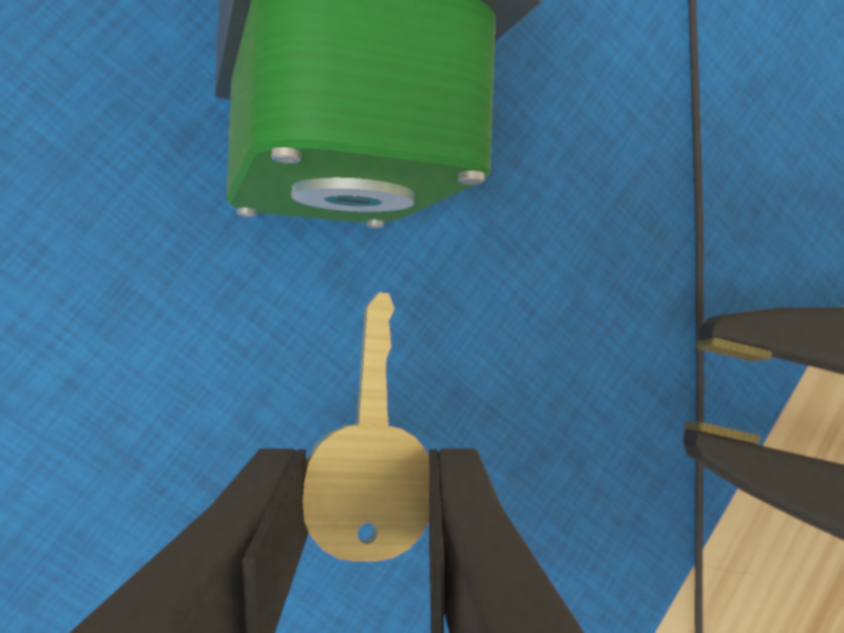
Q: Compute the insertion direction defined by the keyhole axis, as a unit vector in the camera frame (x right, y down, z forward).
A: [0.04, -1.00, 0.02]

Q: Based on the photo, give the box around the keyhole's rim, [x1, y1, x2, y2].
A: [335, 197, 370, 203]

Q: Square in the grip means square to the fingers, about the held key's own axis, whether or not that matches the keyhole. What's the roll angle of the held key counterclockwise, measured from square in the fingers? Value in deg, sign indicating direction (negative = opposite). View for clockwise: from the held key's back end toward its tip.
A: -18

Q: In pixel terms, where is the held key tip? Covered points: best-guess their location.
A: (382, 293)

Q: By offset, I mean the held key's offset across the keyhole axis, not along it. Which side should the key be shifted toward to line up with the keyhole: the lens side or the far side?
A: the far side

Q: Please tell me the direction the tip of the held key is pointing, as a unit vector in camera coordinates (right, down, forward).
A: [0.06, -0.99, 0.11]

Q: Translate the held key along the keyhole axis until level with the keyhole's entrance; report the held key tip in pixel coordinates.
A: (386, 198)

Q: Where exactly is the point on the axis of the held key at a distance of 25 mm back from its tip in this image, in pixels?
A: (373, 418)

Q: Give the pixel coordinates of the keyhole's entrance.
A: (353, 200)

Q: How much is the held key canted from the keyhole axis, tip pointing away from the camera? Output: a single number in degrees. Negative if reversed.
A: +5

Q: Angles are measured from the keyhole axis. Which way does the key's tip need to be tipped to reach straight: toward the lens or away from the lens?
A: Toward the lens, by 5°.

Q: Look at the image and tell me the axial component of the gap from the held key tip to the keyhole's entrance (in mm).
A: 19.4

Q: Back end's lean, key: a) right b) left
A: b

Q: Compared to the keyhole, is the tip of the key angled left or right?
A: Right.
